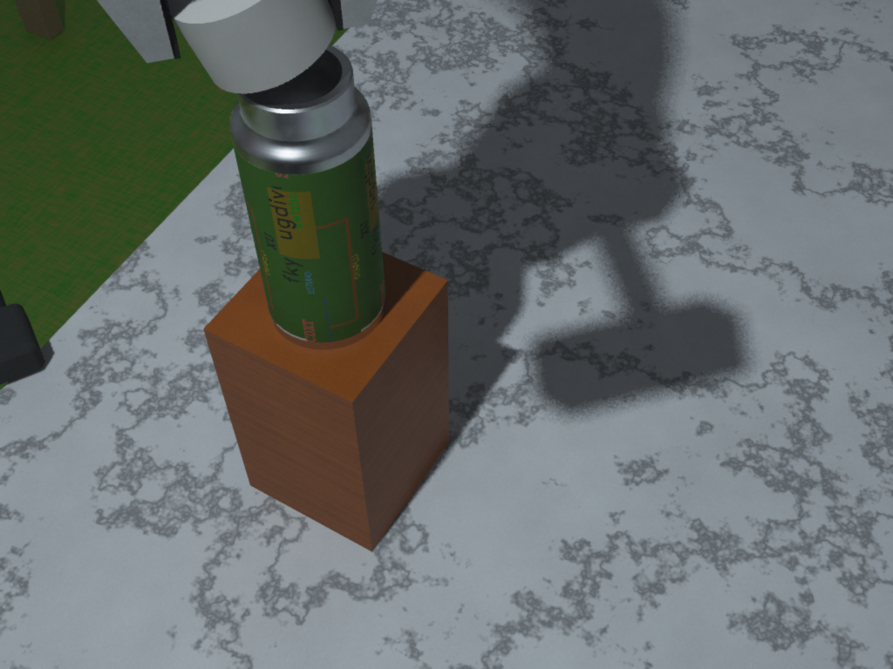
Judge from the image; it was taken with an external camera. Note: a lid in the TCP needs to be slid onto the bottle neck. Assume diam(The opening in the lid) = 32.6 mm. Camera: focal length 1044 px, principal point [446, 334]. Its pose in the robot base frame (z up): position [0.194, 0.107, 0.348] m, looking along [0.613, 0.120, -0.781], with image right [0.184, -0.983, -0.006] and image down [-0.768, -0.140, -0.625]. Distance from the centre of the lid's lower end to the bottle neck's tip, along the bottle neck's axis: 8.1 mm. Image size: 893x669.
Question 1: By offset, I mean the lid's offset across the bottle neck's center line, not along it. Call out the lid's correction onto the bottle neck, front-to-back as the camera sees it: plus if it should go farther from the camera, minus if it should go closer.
-2.2 mm
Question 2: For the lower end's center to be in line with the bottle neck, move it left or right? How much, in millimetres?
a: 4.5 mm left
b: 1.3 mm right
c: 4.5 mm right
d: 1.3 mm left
c
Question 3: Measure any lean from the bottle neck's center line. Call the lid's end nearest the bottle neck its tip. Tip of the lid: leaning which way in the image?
Right
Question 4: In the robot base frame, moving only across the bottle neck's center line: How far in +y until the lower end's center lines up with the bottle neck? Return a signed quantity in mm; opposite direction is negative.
-4.9
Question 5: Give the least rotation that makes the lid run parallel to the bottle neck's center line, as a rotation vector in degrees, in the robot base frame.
[18, 5, 0]
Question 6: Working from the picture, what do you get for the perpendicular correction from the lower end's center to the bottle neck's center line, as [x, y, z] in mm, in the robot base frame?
[-0.4, -4.9, 0.0]
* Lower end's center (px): [272, 45]
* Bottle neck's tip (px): [293, 73]
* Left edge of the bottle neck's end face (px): [236, 80]
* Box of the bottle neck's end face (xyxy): [236, 39, 350, 109]
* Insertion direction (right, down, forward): [0.01, 0.62, 0.78]
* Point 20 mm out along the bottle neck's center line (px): [284, 9]
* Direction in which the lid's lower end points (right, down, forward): [0.32, 0.57, 0.76]
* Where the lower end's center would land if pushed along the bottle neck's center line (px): [276, 70]
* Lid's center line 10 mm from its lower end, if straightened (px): [267, 12]
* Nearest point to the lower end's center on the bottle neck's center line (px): [290, 48]
